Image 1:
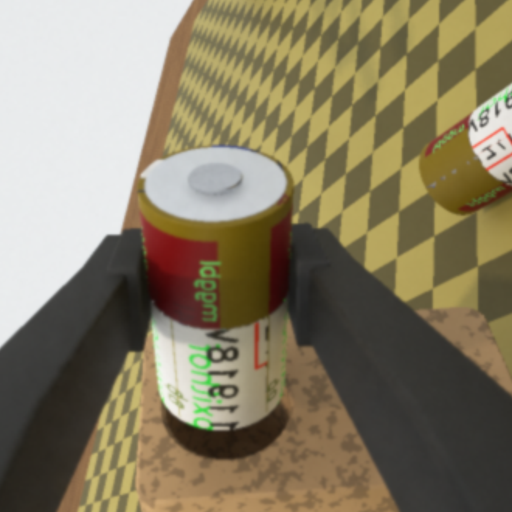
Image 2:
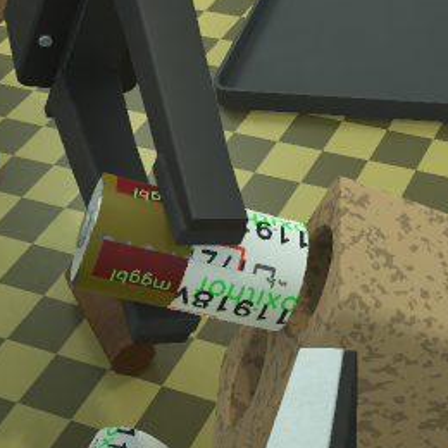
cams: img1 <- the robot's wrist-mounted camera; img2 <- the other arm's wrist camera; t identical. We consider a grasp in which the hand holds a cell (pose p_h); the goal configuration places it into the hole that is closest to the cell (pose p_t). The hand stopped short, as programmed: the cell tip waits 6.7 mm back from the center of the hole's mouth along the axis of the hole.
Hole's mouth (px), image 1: (227,403)
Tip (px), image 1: (221,381)
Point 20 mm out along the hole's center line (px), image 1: (222,352)
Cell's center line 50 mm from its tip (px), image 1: (216,224)
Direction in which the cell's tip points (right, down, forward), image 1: [0.02, 0.79, 0.62]
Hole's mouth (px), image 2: (307,280)
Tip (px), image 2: (288,276)
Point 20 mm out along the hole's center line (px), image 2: (246,261)
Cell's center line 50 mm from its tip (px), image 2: (124,238)
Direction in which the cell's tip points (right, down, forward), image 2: [0.89, 0.28, 0.34]
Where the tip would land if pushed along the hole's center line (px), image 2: (309,283)
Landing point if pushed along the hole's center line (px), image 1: (223,397)
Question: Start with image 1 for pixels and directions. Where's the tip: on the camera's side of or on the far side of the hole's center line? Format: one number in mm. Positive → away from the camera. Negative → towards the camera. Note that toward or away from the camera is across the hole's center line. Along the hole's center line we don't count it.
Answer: 2
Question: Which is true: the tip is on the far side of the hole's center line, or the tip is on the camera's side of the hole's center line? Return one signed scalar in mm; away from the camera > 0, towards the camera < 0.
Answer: 2
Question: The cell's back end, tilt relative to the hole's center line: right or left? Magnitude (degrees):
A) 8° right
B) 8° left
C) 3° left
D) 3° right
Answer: D
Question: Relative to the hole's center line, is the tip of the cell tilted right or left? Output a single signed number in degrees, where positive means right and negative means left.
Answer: -3
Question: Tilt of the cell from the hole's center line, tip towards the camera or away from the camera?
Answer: Towards
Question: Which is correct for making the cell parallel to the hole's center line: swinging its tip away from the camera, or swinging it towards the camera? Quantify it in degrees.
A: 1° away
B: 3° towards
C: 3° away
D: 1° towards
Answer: C
